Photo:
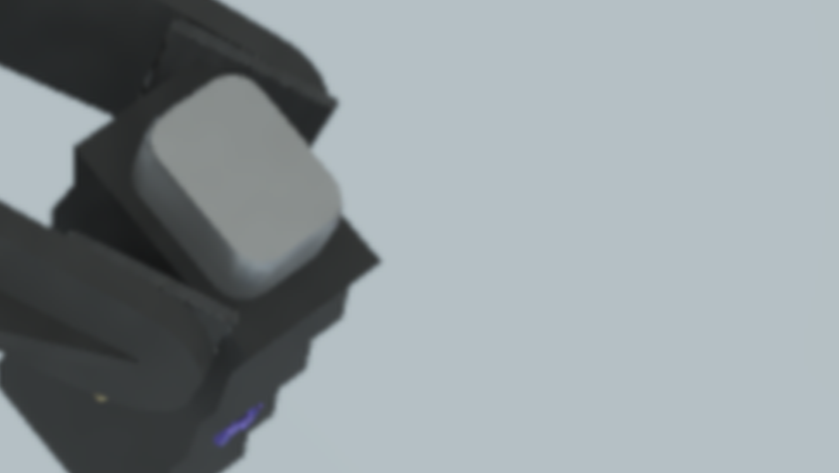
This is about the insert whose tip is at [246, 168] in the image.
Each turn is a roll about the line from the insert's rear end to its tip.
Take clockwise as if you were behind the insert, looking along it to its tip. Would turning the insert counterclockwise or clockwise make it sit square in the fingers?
clockwise

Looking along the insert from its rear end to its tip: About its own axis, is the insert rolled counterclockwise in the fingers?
yes
